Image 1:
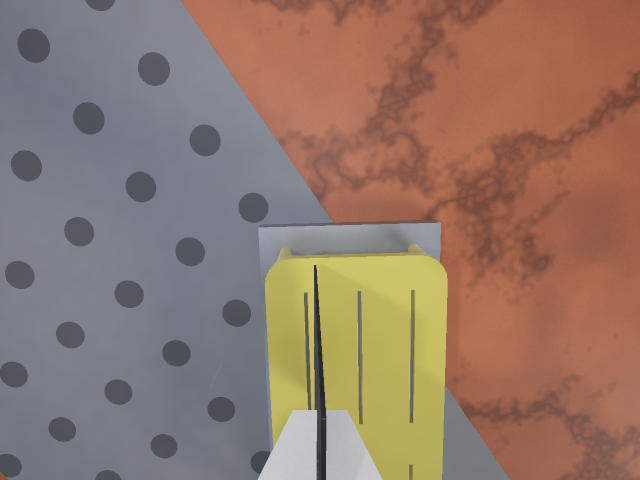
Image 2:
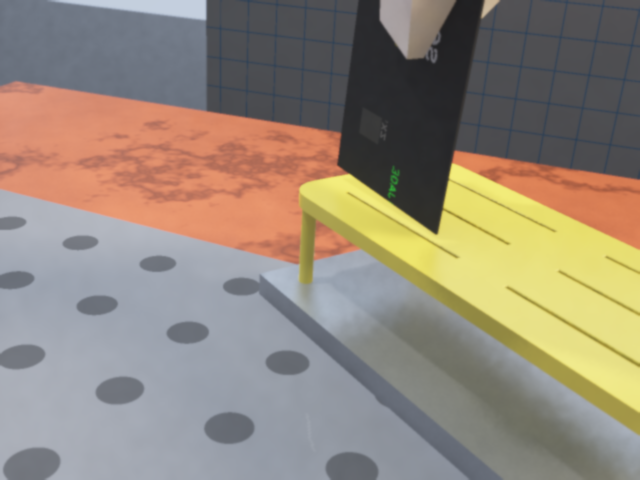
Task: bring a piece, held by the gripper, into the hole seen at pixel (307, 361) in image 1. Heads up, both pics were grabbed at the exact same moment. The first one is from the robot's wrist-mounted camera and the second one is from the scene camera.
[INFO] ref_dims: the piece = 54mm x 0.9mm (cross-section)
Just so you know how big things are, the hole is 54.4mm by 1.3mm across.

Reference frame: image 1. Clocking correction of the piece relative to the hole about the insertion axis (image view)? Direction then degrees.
CCW 2 deg

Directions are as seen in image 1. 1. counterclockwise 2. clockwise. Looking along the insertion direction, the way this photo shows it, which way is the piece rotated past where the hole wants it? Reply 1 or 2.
2

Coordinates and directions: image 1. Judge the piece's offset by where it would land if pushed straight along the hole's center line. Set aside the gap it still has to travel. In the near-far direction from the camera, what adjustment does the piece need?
Move it farther from the camera.

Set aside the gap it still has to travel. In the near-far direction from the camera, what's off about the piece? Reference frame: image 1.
It's too near the camera.

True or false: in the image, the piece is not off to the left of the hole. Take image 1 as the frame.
True

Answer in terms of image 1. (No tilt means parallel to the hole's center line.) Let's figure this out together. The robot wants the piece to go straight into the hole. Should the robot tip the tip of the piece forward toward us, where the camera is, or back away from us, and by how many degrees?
Back away from us, 3 degrees.

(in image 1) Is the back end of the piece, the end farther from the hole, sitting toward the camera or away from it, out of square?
Away from it

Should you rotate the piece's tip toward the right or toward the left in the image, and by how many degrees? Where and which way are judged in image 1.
Toward the right, 2°

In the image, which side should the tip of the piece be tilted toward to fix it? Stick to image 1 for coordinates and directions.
Right

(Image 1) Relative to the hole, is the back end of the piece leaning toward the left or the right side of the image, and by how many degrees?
Toward the right side, 2 degrees
